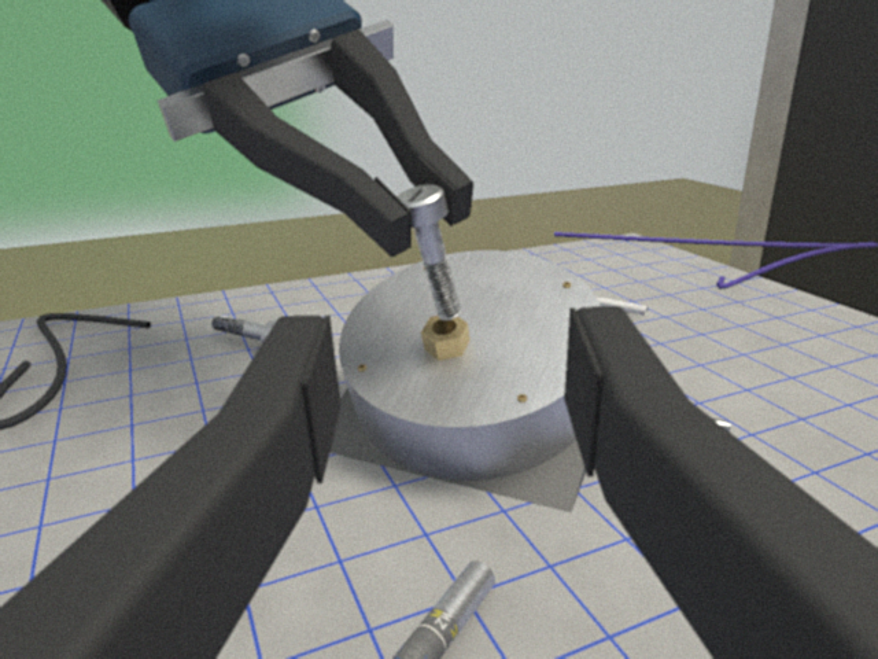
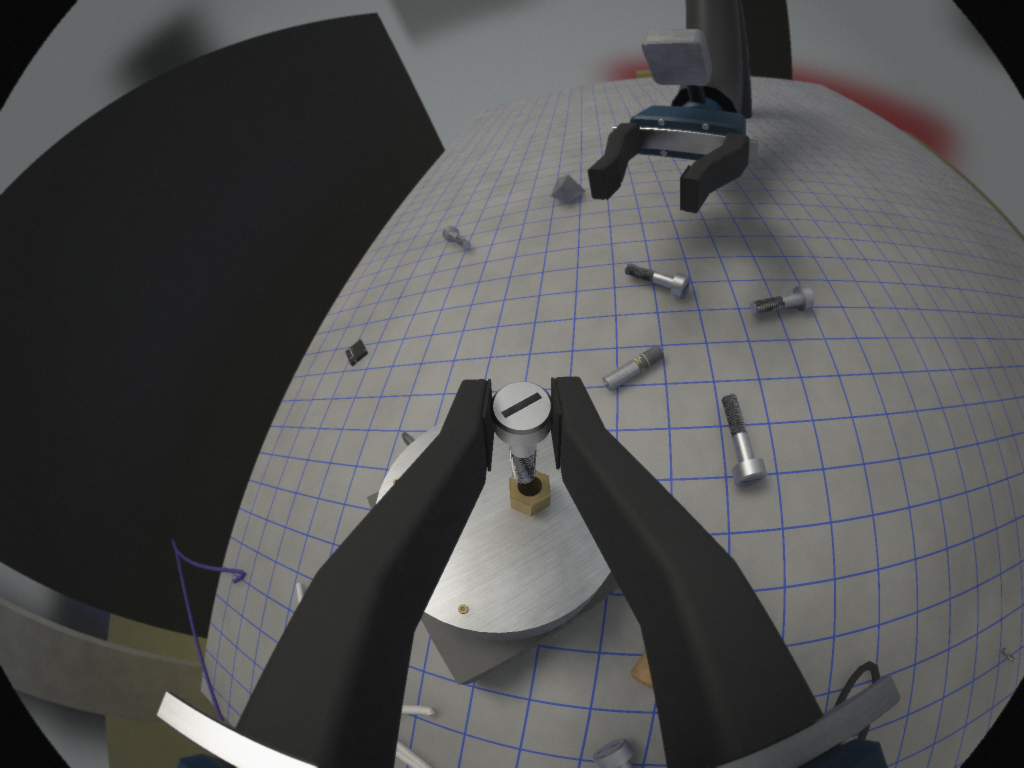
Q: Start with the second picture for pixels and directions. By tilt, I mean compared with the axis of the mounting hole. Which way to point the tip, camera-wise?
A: Toward the camera.
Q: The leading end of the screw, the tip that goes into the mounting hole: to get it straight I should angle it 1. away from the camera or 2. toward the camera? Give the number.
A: 2
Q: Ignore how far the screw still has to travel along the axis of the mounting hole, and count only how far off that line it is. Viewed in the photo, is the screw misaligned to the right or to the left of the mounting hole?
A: Left
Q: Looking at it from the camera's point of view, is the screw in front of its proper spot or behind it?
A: behind
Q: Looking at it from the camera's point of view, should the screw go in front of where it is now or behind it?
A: front
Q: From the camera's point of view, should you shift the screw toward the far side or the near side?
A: The near side
